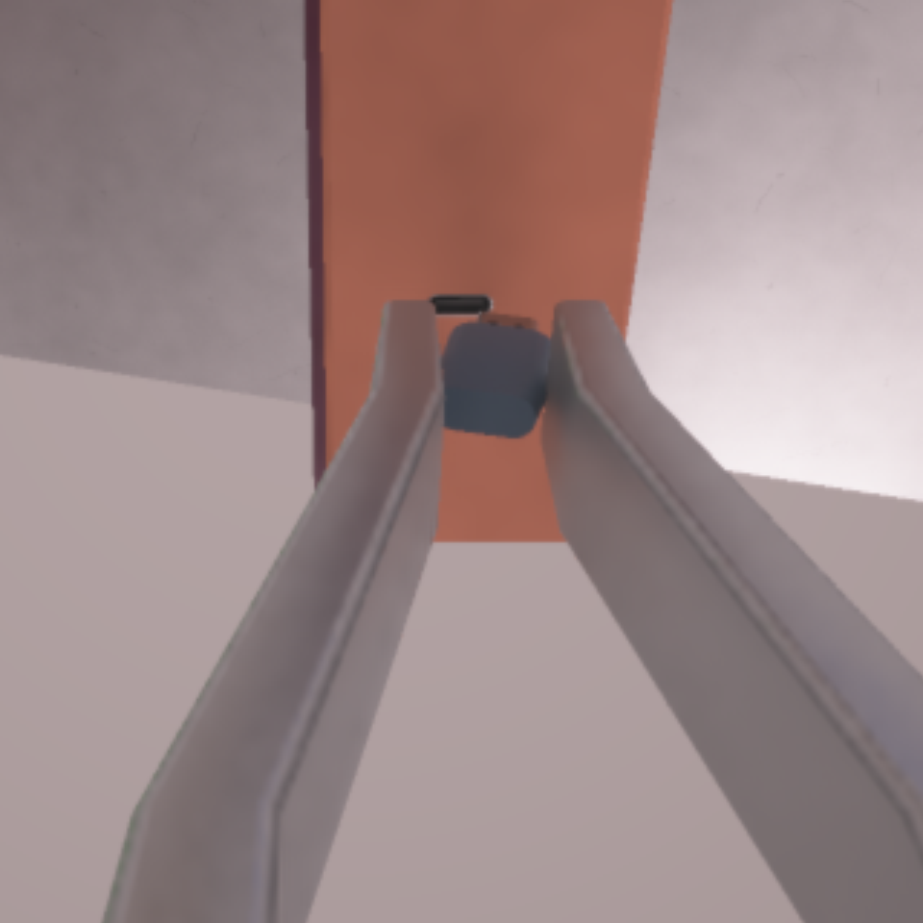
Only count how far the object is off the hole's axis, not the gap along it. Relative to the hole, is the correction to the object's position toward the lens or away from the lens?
Toward the lens
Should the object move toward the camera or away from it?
toward
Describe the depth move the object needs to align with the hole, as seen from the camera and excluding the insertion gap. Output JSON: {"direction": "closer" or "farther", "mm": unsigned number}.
{"direction": "closer", "mm": 1.4}
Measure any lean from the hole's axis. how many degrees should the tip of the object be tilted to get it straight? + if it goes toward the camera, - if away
+10°
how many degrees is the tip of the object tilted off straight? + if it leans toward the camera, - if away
-10°
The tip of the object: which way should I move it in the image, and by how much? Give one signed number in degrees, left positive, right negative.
12°
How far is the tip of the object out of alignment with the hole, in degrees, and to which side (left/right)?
12 degrees, right
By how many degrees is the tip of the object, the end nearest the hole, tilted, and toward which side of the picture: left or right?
12° to the right
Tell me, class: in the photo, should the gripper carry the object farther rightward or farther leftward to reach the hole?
It should carry it farther leftward.
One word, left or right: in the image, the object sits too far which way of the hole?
right
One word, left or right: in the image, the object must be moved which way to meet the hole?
left
